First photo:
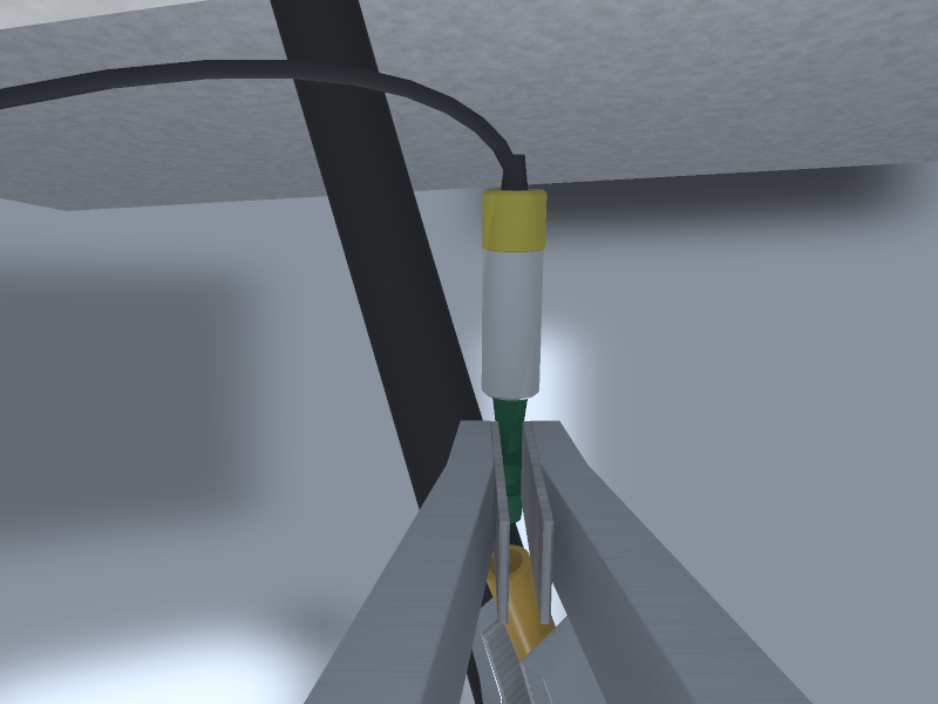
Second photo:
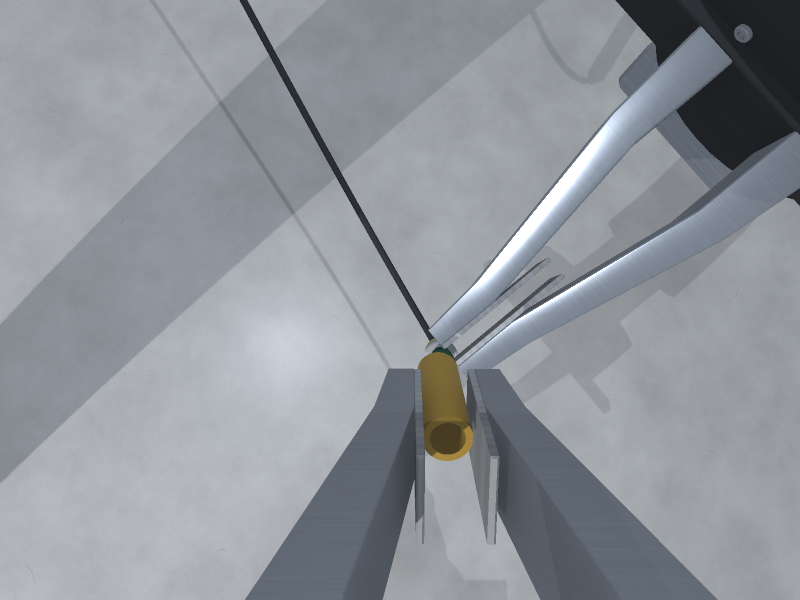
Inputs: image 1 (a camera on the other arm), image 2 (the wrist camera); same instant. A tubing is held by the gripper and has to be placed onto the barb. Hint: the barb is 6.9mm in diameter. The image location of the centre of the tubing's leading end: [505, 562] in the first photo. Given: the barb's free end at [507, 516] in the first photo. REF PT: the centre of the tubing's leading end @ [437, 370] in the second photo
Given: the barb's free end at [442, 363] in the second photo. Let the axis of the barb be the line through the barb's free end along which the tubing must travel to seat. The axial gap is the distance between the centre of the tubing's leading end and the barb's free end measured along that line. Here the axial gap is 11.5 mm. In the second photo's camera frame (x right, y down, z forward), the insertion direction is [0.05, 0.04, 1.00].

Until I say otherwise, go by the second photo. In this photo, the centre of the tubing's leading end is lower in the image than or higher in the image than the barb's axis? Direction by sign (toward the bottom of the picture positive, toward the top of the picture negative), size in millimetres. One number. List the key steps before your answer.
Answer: Leading end at [437, 370], barb at [442, 363]
Gap along the axis ≈ 11.5 mm
Pushed straight on, it lands at [437, 367]
Its miss has a component of 4.2 px toward the bottom of the picture
Scale that way ≈ 3.68 px/mm
Offset = 4.2 / 3.68 = 1.1 mm
=> 1.1
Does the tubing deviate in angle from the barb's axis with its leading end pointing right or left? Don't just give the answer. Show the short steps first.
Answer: Leading end at [437, 370]
30 mm back along its center line: [446, 432]
If it were straight, that would be at [438, 381]
The difference has a component of 8.2 px right
At about 4.88 px/mm, that's 8.2 / 4.88 = 1.7 mm
Its rear end leans asin(1.7 / 30) = 3° that way, so its leading end points left
=> Left
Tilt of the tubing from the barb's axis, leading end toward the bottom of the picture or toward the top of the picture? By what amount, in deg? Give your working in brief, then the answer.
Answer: Leading end at [437, 370]
30 mm back along its center line: [446, 432]
If it were straight, that would be at [438, 381]
The difference has a component of 51.9 px toward the bottom of the picture
At about 4.9 px/mm, that's 51.9 / 4.9 = 10.6 mm
Its rear end leans asin(10.6 / 30) = 21° that way, so its leading end points toward the top of the picture
=> Up, 21°
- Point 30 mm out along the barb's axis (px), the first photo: [505, 643]
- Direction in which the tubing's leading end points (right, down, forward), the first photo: [-0.30, -0.85, -0.43]
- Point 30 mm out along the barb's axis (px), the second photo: [444, 371]
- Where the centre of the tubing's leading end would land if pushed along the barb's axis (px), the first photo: [506, 512]
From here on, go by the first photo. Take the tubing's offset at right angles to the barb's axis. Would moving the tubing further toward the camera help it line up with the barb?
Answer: Yes
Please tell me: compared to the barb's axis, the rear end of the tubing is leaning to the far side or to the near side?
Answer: Far side
